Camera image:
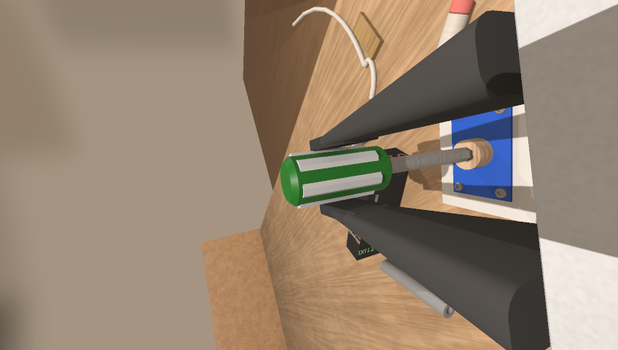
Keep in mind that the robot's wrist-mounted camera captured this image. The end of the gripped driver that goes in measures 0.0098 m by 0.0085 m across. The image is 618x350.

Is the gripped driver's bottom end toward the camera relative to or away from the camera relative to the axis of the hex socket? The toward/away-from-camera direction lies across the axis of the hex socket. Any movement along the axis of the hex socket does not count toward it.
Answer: Toward
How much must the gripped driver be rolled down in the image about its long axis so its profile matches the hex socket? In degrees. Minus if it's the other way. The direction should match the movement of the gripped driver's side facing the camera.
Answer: 6
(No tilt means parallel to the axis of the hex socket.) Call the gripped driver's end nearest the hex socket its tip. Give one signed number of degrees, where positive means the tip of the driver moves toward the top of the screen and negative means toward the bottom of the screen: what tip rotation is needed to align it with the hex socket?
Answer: 2
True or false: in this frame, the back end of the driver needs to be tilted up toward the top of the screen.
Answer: False
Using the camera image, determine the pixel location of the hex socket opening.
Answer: (465, 155)
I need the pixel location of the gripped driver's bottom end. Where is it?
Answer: (464, 154)
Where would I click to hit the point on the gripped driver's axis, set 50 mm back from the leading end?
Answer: (408, 163)
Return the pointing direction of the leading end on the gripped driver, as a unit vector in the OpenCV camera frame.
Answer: [0.93, -0.14, 0.33]
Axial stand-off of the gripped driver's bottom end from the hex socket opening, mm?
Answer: 3.3 mm
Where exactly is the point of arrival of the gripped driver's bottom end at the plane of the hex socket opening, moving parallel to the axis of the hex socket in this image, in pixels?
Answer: (468, 153)
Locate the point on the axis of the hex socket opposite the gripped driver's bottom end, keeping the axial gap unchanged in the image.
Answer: (462, 155)
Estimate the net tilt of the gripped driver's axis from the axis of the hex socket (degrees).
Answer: 2°
